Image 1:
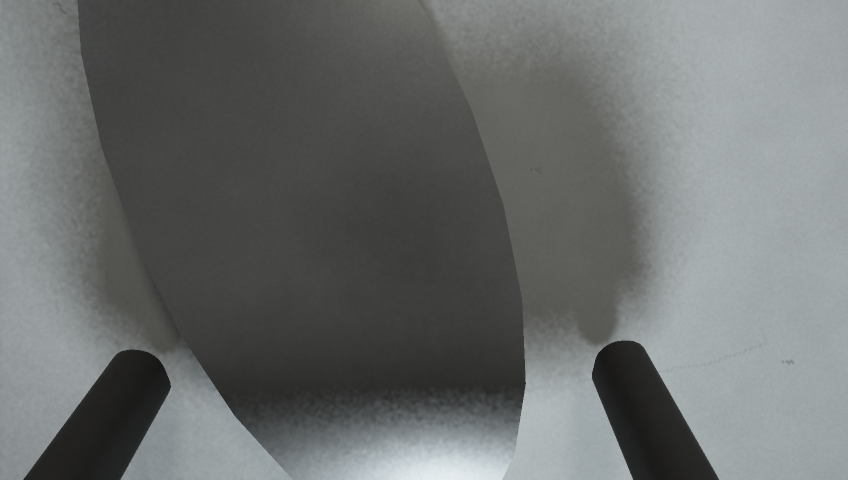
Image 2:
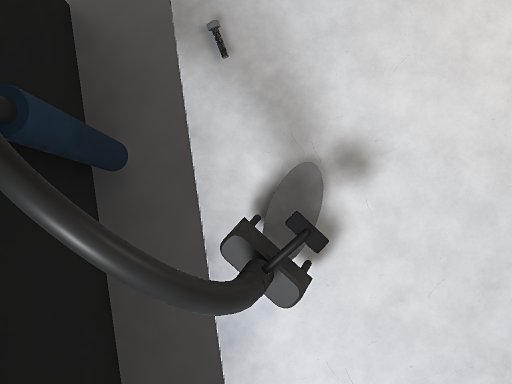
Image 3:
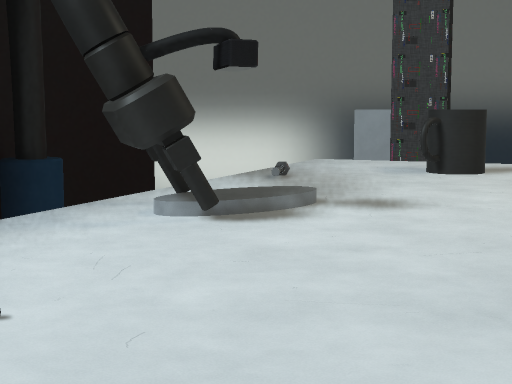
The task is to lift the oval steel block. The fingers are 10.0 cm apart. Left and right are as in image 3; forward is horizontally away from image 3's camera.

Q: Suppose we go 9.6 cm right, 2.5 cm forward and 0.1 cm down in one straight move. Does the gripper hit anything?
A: Yes.
